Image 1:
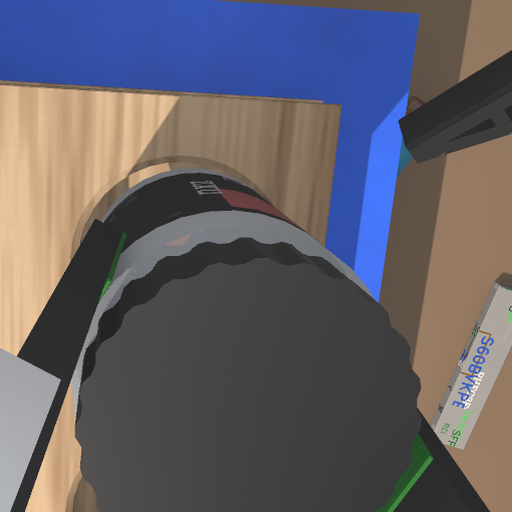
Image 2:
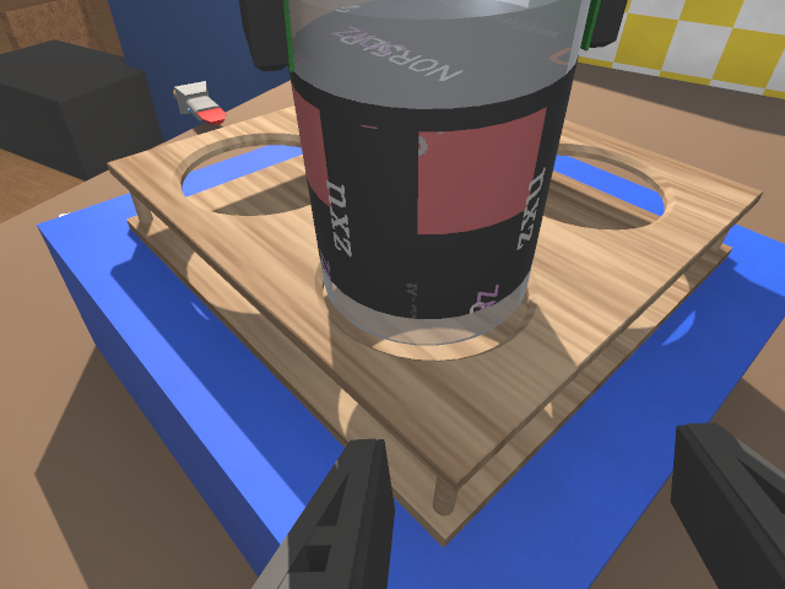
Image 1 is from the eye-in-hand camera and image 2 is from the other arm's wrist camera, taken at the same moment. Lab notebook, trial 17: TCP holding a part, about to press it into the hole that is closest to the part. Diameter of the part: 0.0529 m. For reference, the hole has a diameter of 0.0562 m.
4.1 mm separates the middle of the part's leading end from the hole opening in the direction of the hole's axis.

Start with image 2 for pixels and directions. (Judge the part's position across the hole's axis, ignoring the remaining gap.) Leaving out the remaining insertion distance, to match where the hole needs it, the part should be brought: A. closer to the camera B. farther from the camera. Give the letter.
B

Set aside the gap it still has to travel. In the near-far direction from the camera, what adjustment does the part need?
Move it farther from the camera.

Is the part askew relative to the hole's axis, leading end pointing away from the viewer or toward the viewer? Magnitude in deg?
Away, 5°

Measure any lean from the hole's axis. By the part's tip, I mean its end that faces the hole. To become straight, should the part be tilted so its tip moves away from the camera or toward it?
It should be tilted so its tip moves toward the camera.

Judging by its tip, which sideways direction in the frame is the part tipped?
Right

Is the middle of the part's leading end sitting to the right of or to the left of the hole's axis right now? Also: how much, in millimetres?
Left, 0.5 mm
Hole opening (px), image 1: (180, 265)
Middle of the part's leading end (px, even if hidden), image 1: (189, 266)
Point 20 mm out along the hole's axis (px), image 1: (180, 289)
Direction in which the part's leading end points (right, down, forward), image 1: [-0.09, -0.23, 0.97]
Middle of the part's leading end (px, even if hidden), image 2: (424, 271)
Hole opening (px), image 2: (425, 277)
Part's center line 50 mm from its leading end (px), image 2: (429, 86)
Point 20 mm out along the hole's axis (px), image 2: (431, 215)
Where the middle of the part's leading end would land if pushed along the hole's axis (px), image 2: (423, 283)
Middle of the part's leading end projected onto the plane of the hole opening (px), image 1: (188, 261)

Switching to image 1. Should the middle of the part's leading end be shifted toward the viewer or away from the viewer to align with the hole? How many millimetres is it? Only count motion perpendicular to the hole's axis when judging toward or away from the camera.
Away, 1.0 mm

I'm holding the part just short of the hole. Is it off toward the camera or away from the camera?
It's off toward the camera.
